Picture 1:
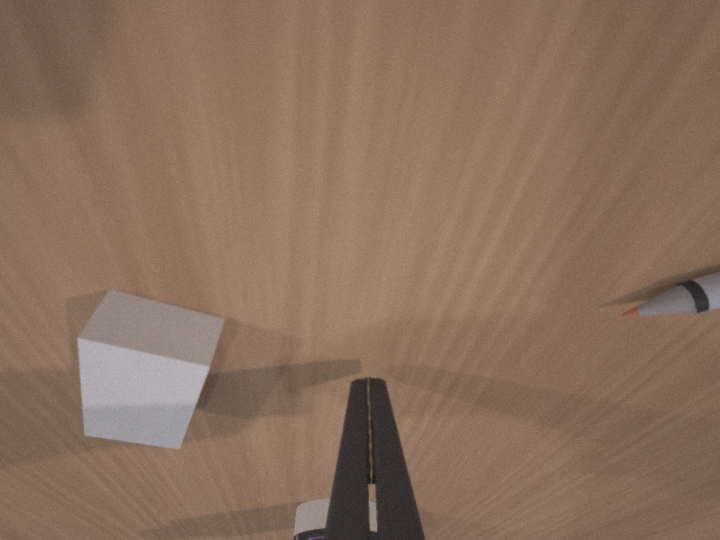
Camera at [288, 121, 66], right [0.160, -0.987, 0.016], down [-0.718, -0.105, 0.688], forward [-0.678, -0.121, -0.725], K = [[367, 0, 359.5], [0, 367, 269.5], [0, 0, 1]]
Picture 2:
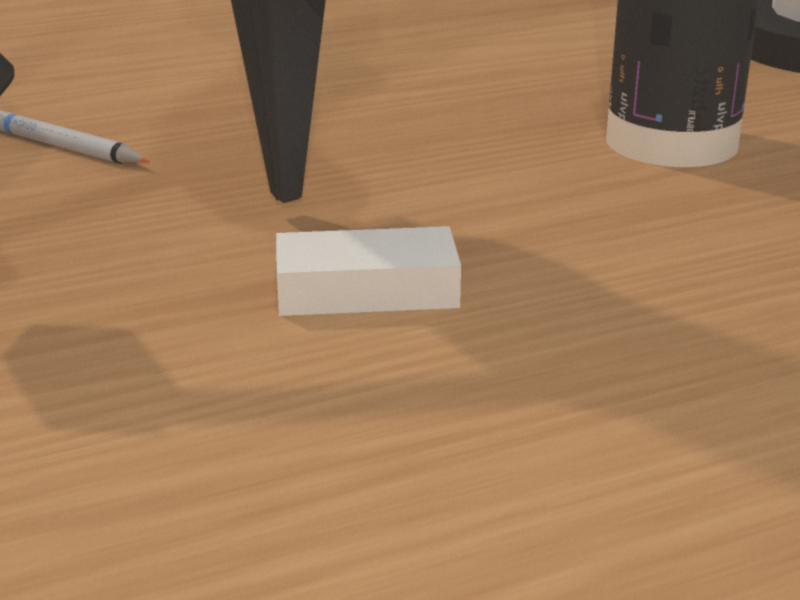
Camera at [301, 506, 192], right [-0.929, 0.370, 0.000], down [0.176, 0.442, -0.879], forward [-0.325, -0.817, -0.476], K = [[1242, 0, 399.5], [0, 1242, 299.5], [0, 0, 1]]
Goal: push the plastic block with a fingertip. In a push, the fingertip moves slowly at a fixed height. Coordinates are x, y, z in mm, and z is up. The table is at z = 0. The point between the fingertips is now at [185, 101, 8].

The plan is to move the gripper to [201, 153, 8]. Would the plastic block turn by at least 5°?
Yes.

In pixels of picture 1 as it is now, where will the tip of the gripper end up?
[182, 339]
